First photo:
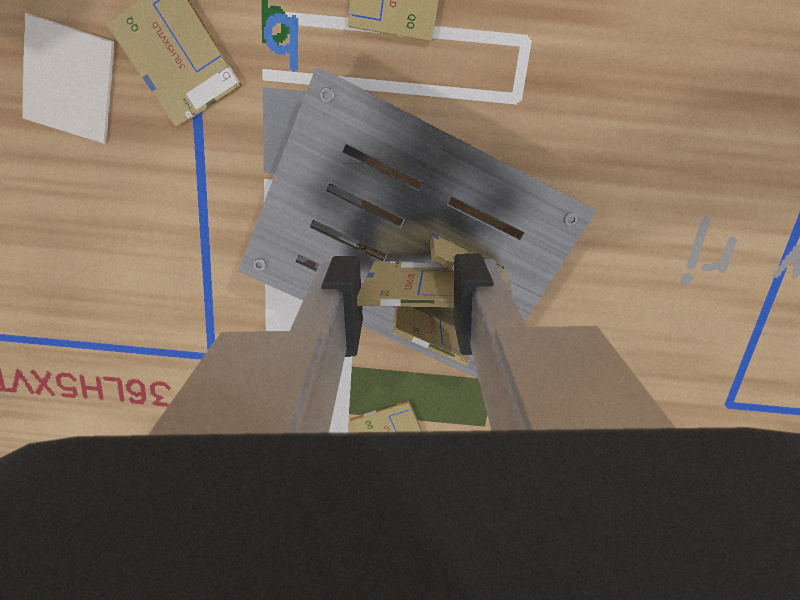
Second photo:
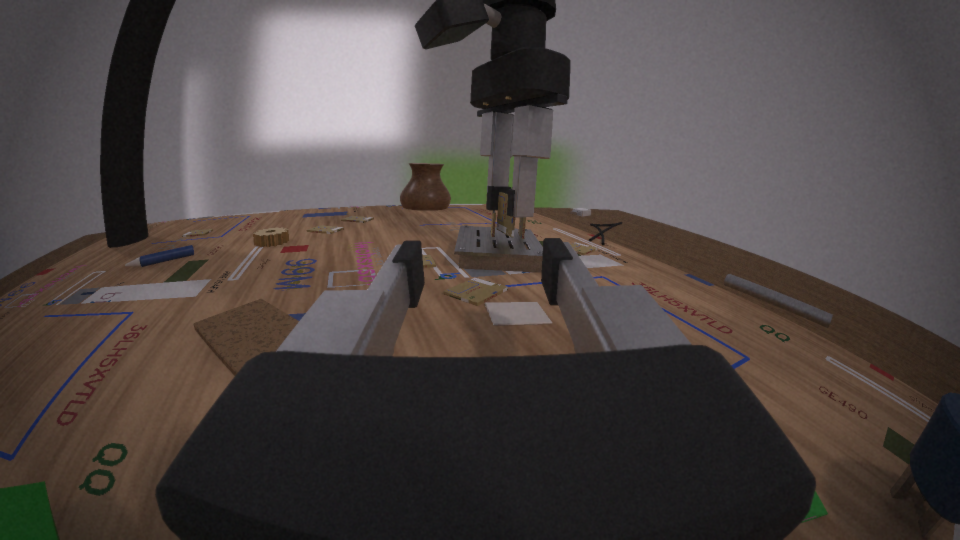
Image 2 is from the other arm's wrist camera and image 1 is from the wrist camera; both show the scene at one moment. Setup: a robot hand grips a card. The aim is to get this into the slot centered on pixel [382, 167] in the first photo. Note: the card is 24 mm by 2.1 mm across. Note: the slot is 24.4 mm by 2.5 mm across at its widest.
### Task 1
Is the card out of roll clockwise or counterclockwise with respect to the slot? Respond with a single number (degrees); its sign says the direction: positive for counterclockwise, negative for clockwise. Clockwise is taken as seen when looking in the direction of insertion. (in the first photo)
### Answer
27
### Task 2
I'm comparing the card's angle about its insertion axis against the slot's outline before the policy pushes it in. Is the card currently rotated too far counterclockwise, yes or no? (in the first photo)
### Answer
Yes.
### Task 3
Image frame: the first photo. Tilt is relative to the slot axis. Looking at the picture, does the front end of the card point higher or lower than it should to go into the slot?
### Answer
lower
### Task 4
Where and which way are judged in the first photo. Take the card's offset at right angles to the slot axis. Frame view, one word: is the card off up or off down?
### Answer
down
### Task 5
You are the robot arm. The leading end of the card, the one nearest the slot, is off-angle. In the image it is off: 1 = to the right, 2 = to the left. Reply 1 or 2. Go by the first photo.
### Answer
1
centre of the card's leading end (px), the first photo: [413, 264]
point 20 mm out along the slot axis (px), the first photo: [377, 179]
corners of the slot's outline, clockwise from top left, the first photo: [345, 144], [422, 182], [418, 190], [342, 152]
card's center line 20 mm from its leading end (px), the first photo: [408, 286]
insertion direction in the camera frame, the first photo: [0.03, -0.38, 0.92]
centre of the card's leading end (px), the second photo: [504, 233]
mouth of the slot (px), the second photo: [478, 242]
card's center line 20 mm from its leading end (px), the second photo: [506, 209]
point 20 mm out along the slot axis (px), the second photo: [479, 216]
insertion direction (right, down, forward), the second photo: [-0.05, 0.95, 0.32]
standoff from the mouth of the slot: 4 mm
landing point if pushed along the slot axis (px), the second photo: [504, 238]
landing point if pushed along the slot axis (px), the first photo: [414, 260]
